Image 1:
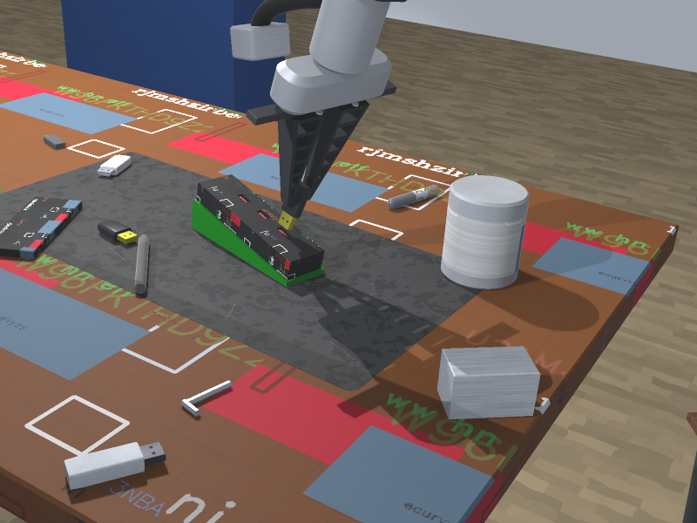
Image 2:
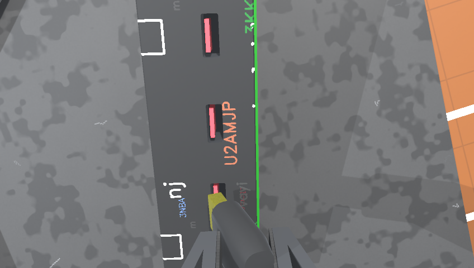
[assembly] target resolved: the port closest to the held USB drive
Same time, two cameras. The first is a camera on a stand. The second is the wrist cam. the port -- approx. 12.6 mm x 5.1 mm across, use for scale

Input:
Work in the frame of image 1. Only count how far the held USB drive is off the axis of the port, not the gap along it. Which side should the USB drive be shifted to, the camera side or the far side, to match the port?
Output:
The far side, 1.1 mm.
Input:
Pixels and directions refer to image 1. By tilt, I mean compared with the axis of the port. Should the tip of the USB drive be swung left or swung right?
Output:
It should be swung right.
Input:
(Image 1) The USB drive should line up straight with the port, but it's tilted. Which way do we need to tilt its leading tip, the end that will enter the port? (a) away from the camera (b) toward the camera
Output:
a
